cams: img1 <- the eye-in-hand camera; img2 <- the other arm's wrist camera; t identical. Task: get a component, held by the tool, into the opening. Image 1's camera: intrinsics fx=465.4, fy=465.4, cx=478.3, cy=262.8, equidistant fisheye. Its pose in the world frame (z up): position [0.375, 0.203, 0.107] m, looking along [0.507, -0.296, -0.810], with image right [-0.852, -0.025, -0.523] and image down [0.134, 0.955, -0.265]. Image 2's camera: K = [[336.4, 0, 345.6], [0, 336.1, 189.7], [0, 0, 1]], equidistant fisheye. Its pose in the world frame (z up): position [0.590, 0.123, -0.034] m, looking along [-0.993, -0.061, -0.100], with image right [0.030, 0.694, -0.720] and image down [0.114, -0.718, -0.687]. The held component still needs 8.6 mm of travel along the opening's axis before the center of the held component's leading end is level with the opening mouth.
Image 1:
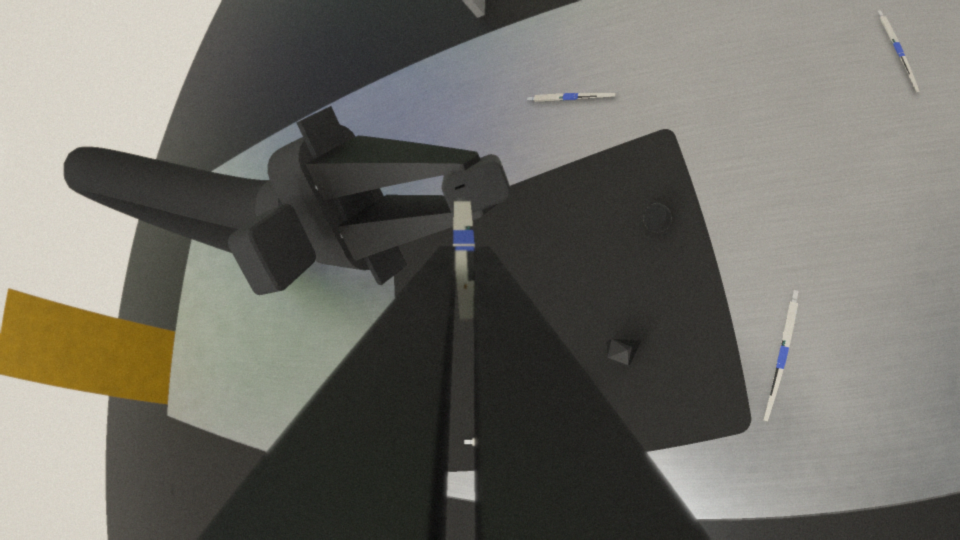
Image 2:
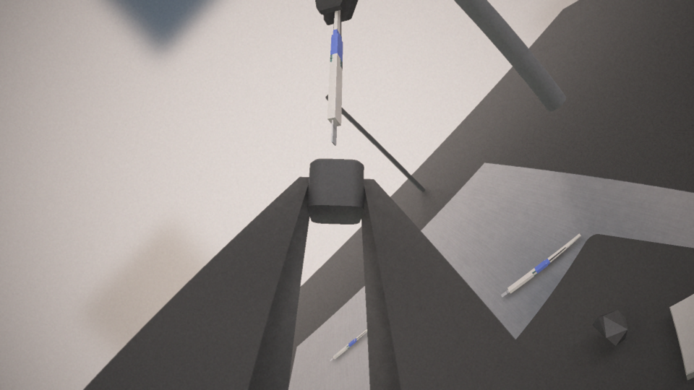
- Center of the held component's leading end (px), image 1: [462, 198]
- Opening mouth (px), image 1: [459, 187]
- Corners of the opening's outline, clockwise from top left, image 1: [454, 187], [464, 184], [465, 186], [455, 190]
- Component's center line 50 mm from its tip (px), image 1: [463, 245]
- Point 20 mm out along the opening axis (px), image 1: [458, 201]
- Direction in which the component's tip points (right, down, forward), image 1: [-0.04, -0.41, 0.91]
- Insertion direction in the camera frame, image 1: [-0.02, -0.43, 0.90]
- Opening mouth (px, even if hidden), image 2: [325, 166]
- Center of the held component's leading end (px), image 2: [333, 143]
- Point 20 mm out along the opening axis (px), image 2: [328, 115]
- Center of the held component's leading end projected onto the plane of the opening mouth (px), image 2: [332, 166]
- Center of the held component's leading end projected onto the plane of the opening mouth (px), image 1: [462, 192]

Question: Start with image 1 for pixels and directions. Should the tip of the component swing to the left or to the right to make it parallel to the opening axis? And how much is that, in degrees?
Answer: Right, 1.2 deg

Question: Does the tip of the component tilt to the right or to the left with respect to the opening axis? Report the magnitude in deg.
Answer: Left, 1.2 deg

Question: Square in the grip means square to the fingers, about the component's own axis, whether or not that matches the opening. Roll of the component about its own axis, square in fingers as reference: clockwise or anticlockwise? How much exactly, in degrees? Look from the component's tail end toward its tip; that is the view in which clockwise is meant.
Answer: 0.0 deg

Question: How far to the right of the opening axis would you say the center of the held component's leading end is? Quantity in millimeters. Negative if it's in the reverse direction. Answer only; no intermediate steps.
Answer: 1.1

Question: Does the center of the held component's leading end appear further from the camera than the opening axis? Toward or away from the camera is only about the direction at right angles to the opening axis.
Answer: Yes

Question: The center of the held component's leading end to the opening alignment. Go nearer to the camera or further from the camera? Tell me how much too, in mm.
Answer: Nearer, 2.3 mm

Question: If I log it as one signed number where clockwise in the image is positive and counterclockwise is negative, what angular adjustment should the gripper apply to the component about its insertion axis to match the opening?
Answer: -22.2°

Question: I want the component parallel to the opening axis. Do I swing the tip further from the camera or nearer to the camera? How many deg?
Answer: Nearer, 1.4 deg

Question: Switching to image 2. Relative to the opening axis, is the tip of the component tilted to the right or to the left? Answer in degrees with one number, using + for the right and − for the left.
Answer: 0.7
